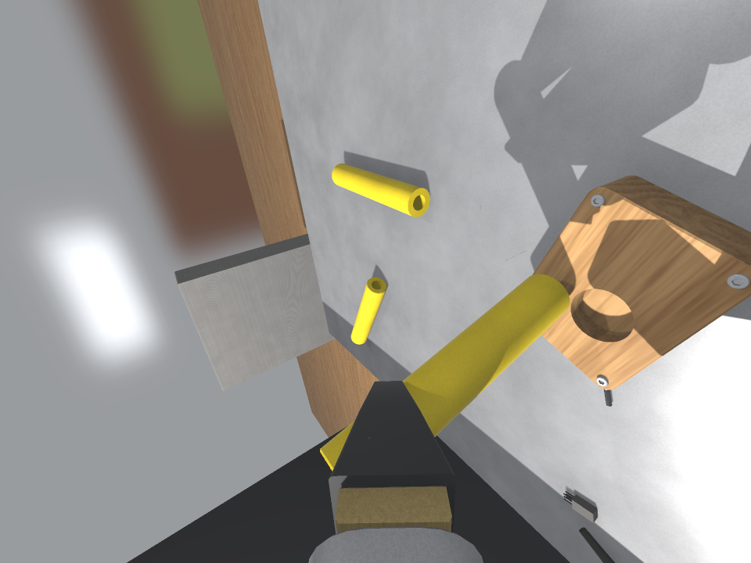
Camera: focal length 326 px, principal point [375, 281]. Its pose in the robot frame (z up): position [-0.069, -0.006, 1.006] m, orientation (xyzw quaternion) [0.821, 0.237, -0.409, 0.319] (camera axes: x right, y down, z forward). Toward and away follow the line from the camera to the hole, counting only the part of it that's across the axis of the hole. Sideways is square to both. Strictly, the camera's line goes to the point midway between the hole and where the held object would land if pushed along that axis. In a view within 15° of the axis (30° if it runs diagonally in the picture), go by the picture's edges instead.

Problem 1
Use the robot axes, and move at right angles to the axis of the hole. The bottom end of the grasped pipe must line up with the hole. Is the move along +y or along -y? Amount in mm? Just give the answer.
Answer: +y, 3 mm
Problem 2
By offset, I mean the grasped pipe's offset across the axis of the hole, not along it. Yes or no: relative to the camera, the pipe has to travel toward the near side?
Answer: Yes
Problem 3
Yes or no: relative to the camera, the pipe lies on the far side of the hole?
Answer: Yes
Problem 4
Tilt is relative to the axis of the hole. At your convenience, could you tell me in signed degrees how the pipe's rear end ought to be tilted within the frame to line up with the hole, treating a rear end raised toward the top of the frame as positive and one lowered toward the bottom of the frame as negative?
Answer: +7°
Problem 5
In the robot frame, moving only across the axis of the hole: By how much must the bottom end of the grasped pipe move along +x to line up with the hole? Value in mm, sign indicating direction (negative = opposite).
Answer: 22
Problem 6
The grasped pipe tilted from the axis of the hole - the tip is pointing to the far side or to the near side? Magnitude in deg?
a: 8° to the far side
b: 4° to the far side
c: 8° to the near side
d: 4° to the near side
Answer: c
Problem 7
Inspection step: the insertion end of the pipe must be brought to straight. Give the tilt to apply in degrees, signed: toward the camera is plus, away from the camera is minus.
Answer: -8°
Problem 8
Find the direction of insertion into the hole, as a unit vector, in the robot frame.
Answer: [0.00, 0.00, -1.00]
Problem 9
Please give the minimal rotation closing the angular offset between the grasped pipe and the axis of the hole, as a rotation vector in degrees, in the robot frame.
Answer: [-9, -6, 0]
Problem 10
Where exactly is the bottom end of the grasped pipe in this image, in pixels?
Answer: [545, 294]
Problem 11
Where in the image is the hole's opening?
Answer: [600, 315]
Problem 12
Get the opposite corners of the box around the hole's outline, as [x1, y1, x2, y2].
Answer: [570, 289, 634, 342]
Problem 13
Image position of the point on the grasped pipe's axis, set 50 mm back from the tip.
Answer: [480, 352]
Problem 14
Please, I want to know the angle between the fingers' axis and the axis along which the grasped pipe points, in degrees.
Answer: 56°
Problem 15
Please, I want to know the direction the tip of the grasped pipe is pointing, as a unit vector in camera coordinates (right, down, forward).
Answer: [0.78, -0.49, 0.39]
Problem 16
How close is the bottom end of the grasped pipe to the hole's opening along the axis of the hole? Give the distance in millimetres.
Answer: 9 mm
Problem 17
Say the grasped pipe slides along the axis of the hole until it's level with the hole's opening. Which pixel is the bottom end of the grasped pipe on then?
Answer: [556, 288]
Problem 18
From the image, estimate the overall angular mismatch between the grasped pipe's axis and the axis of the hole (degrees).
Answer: 11°
